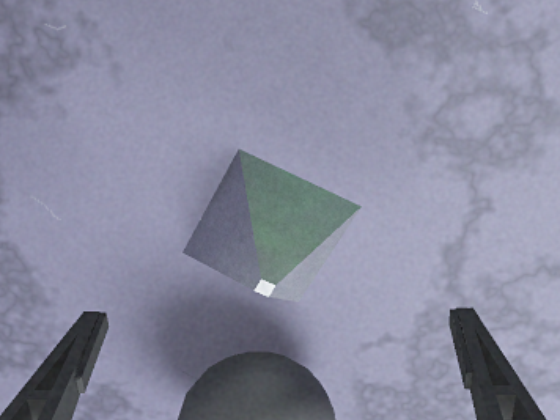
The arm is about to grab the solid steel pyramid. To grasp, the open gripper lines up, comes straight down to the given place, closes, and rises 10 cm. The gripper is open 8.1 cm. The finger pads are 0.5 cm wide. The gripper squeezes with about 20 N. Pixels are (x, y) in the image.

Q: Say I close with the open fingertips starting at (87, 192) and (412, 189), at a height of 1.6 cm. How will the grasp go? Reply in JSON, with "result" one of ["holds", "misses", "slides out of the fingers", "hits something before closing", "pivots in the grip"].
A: {"result": "misses"}
